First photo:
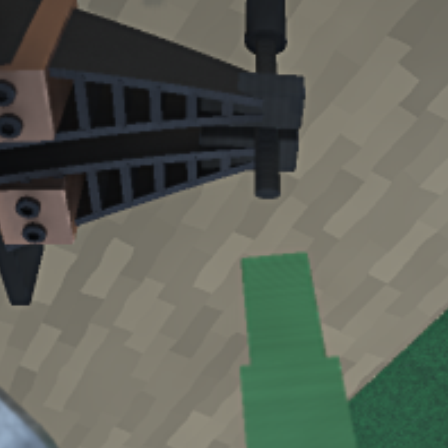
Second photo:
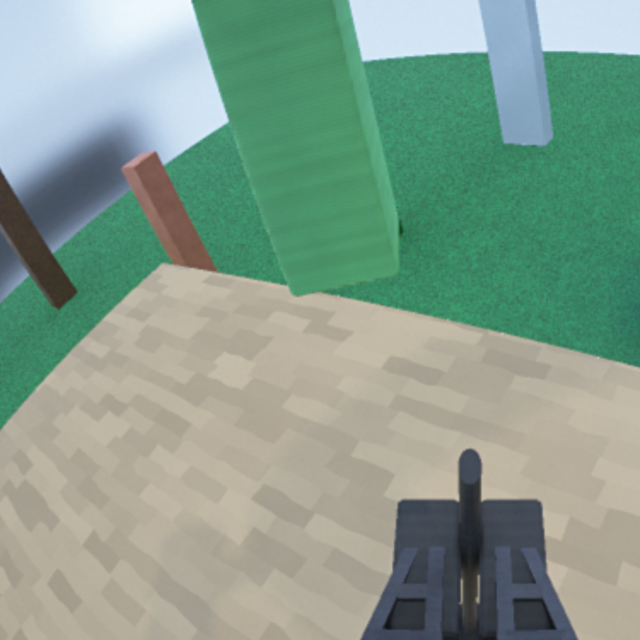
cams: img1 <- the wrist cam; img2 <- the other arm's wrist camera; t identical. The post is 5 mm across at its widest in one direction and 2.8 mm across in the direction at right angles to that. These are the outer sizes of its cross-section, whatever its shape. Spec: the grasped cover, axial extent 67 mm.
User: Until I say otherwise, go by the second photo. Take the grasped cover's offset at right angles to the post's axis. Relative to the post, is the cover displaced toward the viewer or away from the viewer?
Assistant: Away from the viewer
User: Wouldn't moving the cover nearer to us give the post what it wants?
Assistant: Yes
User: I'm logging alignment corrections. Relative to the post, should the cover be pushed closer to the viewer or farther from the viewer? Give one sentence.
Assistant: It should be pushed closer to the viewer.
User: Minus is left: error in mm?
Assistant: -9 mm
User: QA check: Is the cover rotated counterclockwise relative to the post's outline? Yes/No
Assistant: Yes
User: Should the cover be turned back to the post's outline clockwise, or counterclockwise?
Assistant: clockwise
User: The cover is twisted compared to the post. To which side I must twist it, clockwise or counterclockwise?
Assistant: Clockwise
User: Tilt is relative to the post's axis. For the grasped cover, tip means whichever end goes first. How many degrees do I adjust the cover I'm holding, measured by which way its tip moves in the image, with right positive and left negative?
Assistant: -7°
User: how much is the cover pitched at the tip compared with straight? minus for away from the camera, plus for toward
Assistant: +5°
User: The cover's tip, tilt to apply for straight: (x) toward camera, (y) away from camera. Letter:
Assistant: y
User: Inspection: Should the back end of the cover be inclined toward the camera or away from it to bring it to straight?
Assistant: The back end should be inclined 5° toward the camera.
